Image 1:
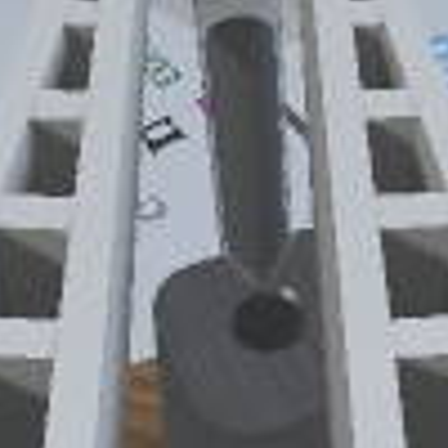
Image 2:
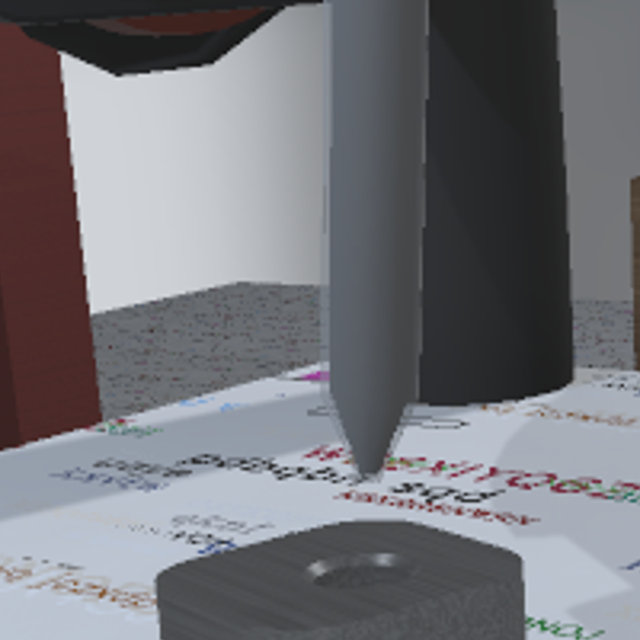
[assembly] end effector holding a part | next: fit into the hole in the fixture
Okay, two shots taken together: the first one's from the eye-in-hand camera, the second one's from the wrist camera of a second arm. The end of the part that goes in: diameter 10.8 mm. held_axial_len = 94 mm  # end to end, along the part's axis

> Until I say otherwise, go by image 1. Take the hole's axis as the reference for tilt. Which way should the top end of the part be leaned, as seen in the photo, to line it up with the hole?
Right
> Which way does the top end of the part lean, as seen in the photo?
Left
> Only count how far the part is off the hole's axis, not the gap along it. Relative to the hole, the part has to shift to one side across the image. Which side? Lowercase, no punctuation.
right
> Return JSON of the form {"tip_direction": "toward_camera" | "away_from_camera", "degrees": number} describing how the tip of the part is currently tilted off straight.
{"tip_direction": "toward_camera", "degrees": 5}
